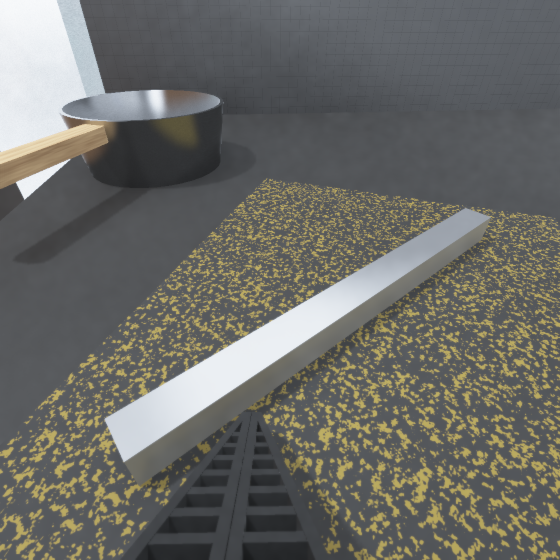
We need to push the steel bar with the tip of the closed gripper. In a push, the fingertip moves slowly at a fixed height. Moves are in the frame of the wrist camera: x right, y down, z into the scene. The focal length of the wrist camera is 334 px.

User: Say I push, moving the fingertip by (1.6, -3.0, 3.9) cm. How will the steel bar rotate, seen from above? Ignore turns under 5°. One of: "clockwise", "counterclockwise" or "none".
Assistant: clockwise

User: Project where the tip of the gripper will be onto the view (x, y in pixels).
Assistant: (289, 334)
